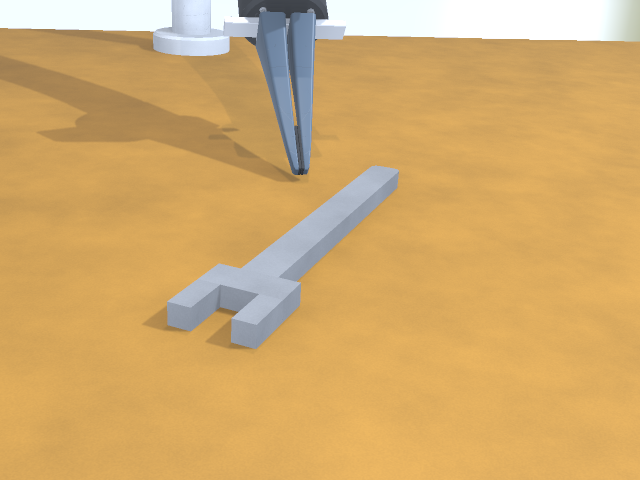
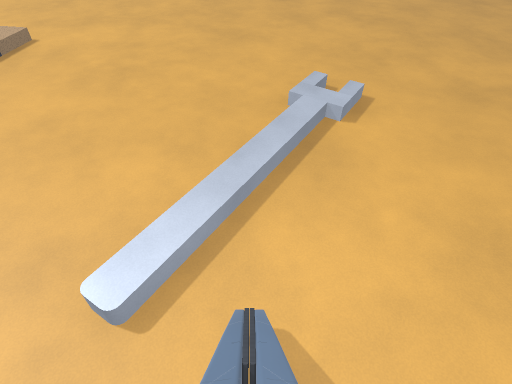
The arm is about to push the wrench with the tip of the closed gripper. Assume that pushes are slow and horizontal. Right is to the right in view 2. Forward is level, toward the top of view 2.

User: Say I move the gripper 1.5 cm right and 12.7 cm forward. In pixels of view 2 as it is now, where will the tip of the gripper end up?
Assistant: (275, 128)

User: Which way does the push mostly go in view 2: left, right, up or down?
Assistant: up

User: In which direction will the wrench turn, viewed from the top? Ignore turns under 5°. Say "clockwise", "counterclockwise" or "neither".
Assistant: neither
